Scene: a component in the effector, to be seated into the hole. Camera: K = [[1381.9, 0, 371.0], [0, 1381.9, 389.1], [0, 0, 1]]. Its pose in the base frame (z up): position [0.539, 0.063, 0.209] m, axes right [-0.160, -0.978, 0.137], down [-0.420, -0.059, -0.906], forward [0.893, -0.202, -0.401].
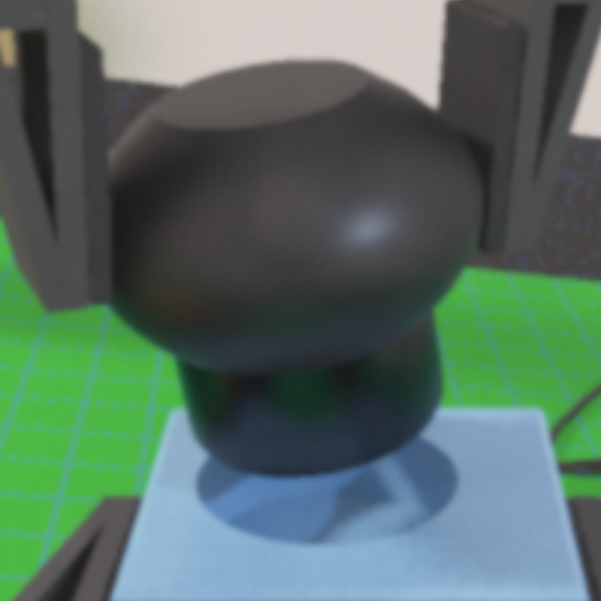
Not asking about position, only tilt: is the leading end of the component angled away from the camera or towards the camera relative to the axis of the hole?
away
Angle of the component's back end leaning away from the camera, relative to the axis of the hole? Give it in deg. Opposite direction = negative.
-4
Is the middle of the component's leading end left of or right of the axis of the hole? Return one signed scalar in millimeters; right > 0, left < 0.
-1
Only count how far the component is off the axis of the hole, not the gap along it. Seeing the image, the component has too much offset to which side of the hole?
The left
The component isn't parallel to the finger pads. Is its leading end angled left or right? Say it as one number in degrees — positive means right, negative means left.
11
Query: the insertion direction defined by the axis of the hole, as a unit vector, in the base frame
[-0.01, -0.14, -0.99]
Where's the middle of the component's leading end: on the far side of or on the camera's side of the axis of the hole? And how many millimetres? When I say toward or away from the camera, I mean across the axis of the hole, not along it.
3 mm to the far side
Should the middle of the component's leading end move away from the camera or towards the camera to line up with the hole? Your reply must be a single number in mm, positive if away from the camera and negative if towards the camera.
-3
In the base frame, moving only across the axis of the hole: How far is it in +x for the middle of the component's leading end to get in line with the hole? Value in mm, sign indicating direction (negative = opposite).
-3
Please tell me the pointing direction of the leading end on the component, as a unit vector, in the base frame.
[0.04, -0.28, -0.96]
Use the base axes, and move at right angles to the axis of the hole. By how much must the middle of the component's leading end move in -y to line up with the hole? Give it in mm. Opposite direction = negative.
1
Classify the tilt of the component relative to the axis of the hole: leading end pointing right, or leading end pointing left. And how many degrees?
8° right
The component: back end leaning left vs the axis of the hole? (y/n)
yes
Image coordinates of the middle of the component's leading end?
[318, 411]
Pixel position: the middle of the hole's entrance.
[327, 477]
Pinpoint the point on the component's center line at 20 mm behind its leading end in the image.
[289, 247]
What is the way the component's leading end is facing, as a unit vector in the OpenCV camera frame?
[0.14, 0.87, 0.48]
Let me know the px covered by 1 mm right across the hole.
8.9
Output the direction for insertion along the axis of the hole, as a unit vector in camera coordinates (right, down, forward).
[0.00, 0.91, 0.42]
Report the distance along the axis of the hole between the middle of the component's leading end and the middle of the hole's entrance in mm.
7 mm
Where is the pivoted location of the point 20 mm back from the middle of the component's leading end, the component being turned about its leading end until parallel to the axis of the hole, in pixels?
[314, 240]
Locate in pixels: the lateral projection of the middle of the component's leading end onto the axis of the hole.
[326, 421]
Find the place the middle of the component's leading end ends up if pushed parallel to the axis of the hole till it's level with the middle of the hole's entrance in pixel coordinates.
[319, 466]
